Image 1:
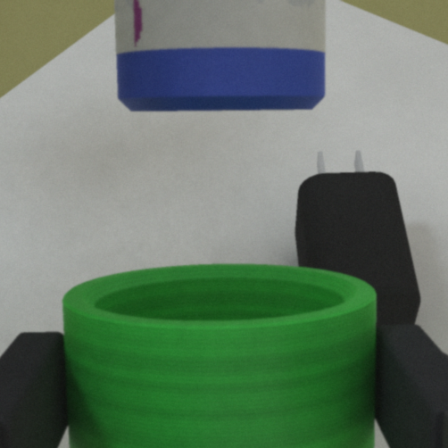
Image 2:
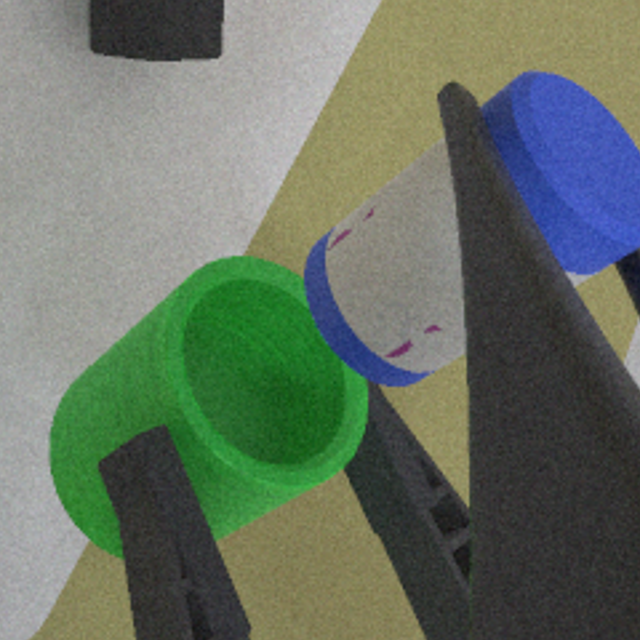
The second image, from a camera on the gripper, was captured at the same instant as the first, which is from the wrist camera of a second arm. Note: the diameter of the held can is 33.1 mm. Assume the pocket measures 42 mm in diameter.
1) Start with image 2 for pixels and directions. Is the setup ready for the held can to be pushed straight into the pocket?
Yes. It's lined up and straight, so push it straight in.
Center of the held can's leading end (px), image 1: [221, 110]
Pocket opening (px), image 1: [219, 289]
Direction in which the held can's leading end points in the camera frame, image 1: [0.01, 0.99, 0.16]
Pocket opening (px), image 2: [274, 363]
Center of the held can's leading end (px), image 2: [367, 309]
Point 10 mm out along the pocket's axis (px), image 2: [301, 343]
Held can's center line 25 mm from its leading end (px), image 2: [453, 248]
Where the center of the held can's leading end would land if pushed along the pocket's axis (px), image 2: [280, 370]
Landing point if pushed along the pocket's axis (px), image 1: [224, 291]
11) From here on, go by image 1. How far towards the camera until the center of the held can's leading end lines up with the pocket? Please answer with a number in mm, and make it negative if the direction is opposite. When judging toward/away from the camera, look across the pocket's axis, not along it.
-2.0
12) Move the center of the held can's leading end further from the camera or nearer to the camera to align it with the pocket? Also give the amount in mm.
2.0 mm further
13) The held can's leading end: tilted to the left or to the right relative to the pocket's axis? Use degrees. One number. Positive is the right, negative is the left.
0
